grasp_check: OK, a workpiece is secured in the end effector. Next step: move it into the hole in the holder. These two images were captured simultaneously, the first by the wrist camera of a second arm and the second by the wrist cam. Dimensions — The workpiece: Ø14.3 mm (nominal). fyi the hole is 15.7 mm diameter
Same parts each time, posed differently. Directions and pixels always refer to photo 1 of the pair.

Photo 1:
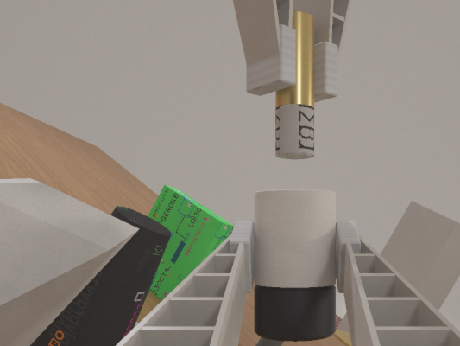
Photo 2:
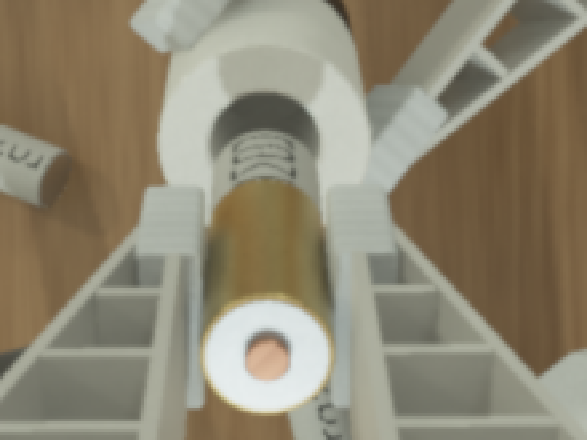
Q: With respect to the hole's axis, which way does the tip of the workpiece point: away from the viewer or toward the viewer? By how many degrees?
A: 0.0°
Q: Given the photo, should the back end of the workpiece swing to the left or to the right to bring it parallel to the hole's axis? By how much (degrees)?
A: 0.0°
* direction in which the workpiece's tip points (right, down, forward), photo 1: [0.00, 1.00, 0.02]

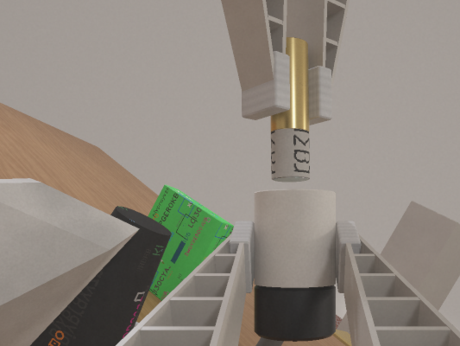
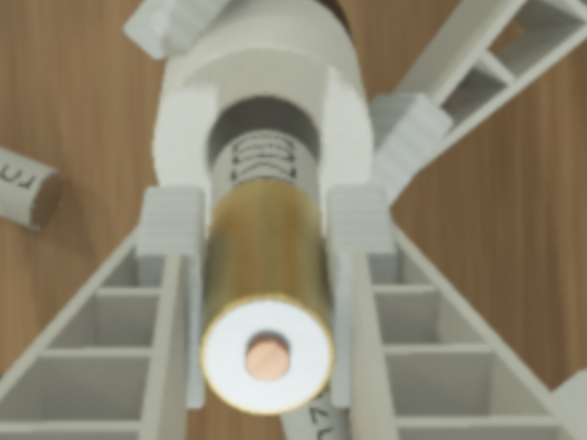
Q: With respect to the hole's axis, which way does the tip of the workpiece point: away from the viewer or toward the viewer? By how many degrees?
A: toward, 1.2°
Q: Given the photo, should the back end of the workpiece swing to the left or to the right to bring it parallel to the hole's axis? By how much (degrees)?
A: right, 0.8°
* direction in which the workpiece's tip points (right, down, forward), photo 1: [0.01, 1.00, 0.00]

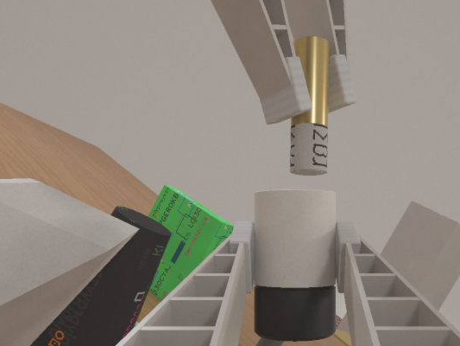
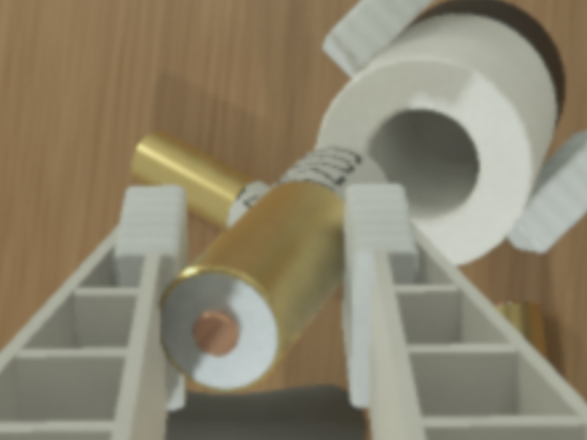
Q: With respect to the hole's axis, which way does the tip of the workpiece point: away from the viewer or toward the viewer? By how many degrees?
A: toward, 1.8°
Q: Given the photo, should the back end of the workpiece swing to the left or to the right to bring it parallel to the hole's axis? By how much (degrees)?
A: left, 1.0°
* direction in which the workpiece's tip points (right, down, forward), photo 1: [-0.02, 1.00, -0.01]

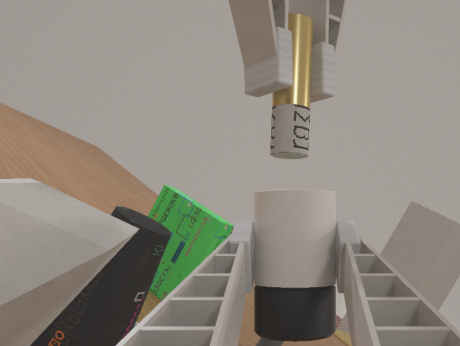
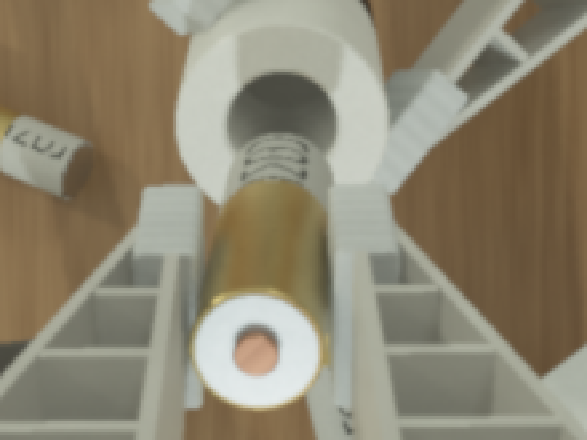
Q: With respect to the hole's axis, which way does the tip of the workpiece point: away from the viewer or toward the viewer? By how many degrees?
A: toward, 1.0°
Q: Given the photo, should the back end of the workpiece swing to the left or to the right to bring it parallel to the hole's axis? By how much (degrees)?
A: left, 2.3°
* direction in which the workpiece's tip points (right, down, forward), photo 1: [-0.04, 1.00, 0.00]

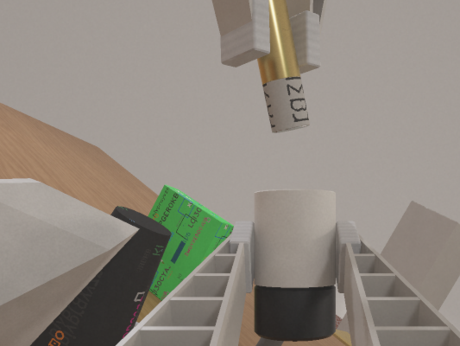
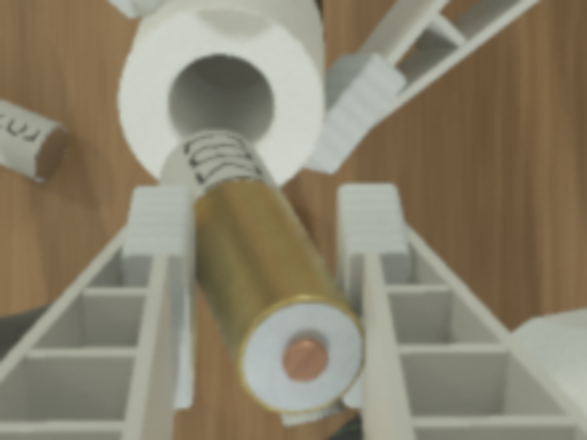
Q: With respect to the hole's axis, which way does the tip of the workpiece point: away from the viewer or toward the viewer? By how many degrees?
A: away, 9.1°
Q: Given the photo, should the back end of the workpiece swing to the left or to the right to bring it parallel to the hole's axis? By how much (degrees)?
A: right, 11.5°
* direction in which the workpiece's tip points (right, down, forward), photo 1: [0.20, 0.96, 0.17]

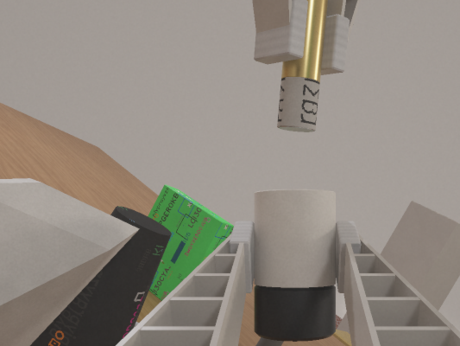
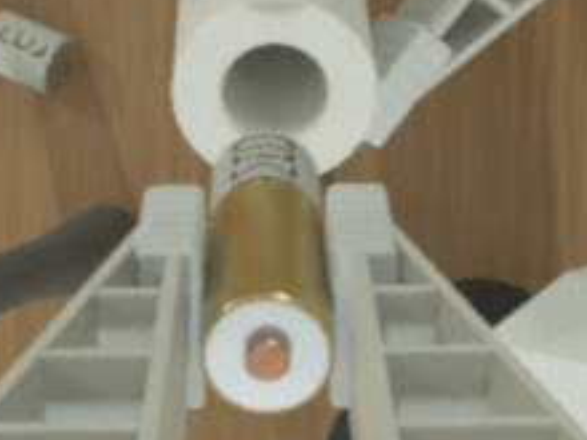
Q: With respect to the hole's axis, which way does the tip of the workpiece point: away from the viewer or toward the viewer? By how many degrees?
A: away, 5.3°
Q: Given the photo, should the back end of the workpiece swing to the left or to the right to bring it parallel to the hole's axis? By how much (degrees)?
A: left, 5.3°
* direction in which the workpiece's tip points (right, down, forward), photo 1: [-0.09, 0.99, 0.11]
